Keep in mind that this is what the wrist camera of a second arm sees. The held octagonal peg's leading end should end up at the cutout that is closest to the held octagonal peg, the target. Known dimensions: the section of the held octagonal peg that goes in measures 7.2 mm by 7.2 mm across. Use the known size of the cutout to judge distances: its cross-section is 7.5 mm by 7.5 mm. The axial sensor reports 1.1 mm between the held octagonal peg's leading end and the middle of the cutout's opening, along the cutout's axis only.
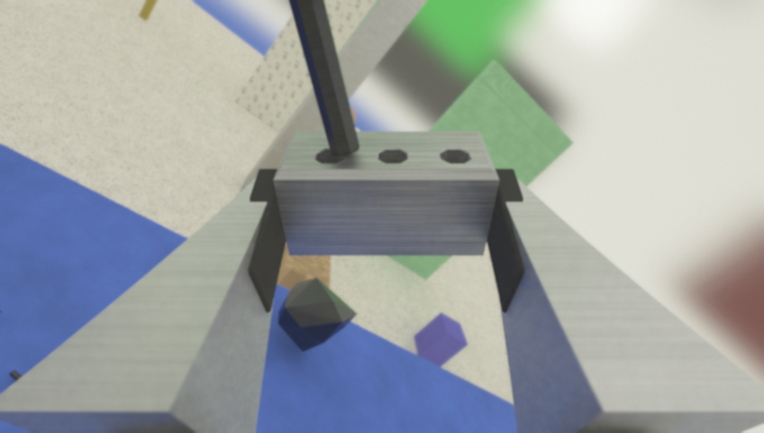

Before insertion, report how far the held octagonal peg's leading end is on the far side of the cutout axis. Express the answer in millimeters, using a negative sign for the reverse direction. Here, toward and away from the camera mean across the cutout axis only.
-0.6
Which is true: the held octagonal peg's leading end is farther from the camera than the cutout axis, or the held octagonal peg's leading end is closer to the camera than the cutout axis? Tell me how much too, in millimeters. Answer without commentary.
0.6 mm closer
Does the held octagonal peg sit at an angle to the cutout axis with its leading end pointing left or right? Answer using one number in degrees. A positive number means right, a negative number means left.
+10
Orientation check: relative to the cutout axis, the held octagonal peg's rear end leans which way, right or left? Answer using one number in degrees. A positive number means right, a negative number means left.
-10
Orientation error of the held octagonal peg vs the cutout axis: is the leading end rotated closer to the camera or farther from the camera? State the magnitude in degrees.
15 degrees closer
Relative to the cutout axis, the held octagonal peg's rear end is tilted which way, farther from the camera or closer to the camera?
farther
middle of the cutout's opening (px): (330, 155)
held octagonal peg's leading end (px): (346, 151)
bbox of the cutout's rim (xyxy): [315, 148, 345, 163]
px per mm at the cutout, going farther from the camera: 1.9
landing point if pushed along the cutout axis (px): (346, 155)
